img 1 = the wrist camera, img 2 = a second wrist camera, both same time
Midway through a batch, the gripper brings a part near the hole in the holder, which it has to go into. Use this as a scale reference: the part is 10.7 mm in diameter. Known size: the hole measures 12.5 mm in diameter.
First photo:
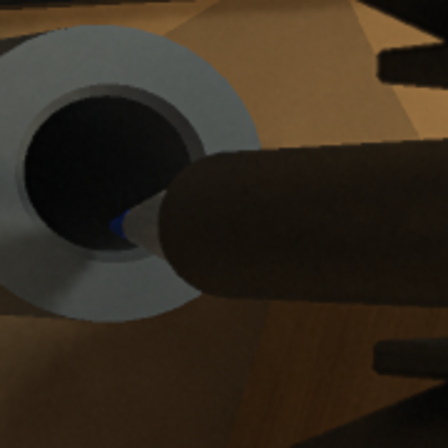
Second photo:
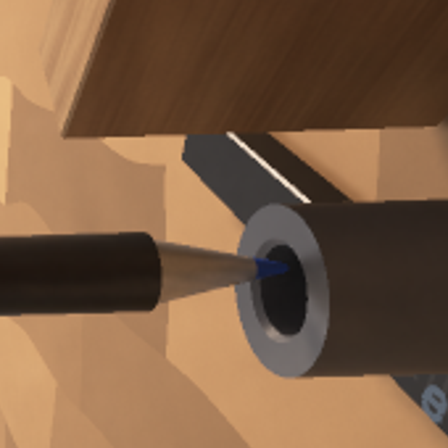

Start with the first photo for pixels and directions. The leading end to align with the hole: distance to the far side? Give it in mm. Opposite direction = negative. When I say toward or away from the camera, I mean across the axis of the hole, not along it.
0.2

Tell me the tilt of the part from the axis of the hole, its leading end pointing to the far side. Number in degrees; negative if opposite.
0
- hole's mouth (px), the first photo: (116, 173)
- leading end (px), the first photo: (117, 225)
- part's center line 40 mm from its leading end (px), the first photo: (401, 223)
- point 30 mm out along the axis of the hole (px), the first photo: (318, 163)
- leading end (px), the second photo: (286, 267)
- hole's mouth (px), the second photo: (277, 290)
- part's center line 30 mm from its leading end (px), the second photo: (60, 274)
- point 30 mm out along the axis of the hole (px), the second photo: (56, 296)
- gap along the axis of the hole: 0.1 mm
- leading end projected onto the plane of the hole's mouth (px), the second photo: (287, 267)
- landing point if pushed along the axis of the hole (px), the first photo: (116, 225)
